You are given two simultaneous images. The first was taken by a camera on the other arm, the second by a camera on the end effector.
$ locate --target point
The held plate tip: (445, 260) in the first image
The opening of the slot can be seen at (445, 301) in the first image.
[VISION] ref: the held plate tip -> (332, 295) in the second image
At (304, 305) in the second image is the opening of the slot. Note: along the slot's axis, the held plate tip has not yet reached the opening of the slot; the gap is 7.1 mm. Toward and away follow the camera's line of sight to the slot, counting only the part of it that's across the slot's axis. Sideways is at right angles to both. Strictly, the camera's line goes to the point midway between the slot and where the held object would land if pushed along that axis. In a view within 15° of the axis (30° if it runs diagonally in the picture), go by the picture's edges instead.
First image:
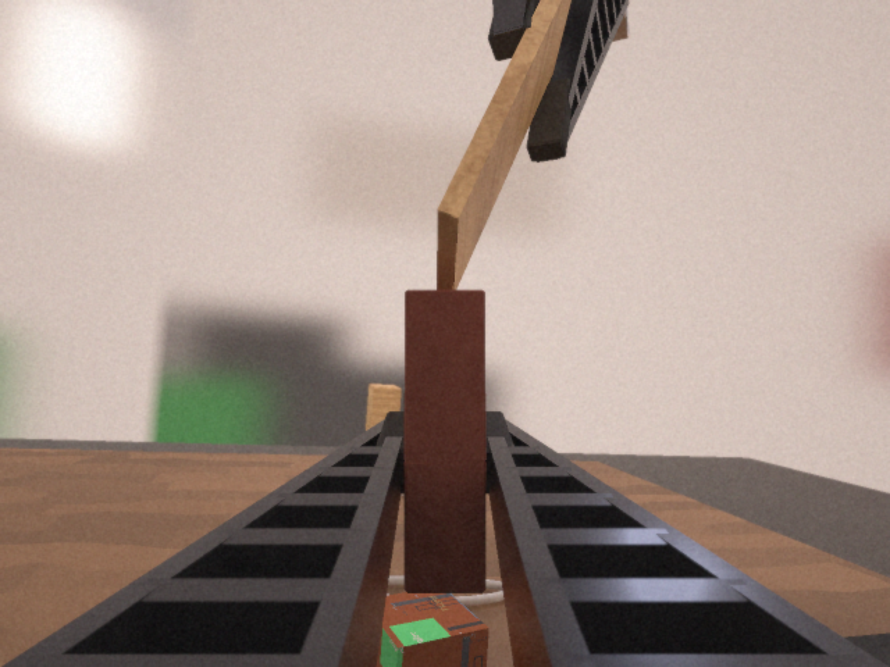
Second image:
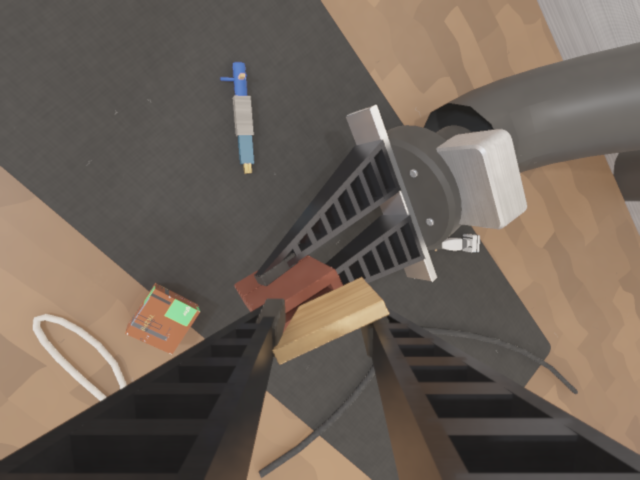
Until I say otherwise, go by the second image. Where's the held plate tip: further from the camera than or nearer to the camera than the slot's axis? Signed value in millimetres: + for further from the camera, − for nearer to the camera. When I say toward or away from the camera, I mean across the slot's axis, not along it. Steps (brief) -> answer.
The second image: leading end at (332, 295), slot at (304, 305)
The first image: leading end at (445, 260), slot at (445, 301)
Let g be the gap along the axis, d the offset away from the second image's camera, and s the offset downward in the second image
s ≈ -11.1 mm
In the second image it looks 6.8 mm out along the axis: 0.5 g + 0.87 d + 0.06 s = 6.8
In the first image it looks 8.3 mm out along the axis: 0.99 g + 0.04 d - 0.1 s = 8.3
Solving: g = 7.1 mm, d = 4.5 mm
Answer: 4.5
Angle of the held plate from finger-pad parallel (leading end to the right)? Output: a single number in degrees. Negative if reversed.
2
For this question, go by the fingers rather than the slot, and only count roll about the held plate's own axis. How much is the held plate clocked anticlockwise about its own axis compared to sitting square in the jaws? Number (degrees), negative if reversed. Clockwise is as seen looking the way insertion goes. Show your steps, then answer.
Across its leading end, its midline runs from (301, 310) to (363, 281)
Square in the fingers, that would run from (298, 295) to (366, 296)
So it's rolled about 25° anticlockwise
Answer: 25
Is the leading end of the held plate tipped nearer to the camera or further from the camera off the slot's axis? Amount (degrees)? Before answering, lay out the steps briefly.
Leading end at (332, 295)
50 mm back along its center line: (331, 315)
If it were straight, that would be at (397, 340)
The difference has a component of 56.4 px nearer to the camera
At about 2.42 px/mm, that's 56.4 / 2.42 = 23.3 mm
Its tail end leans asin(23.3 / 50) = 28° that way, so its leading end points further from the camera
Answer: Further, 28°
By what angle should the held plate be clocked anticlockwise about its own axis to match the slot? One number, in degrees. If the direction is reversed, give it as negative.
3
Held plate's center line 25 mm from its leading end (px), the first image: (489, 166)
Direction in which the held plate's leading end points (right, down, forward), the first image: [-0.38, 0.86, -0.35]
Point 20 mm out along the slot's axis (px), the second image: (322, 321)
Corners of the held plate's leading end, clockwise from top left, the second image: (299, 306), (361, 277), (365, 285), (303, 314)
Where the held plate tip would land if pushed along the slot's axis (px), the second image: (325, 291)
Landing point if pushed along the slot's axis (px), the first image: (445, 295)
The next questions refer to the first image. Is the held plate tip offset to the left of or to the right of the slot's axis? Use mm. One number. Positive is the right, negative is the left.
0.2
